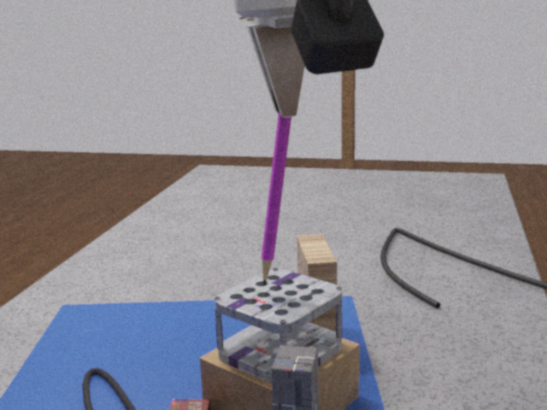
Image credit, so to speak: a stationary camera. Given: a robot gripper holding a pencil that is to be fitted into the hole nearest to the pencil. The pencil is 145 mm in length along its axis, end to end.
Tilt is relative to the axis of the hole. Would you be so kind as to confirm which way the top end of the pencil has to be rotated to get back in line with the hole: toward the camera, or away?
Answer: Toward
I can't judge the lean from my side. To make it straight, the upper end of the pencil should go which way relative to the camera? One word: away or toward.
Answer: toward
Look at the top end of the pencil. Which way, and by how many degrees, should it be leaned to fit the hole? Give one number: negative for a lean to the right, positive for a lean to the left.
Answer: +8.5°
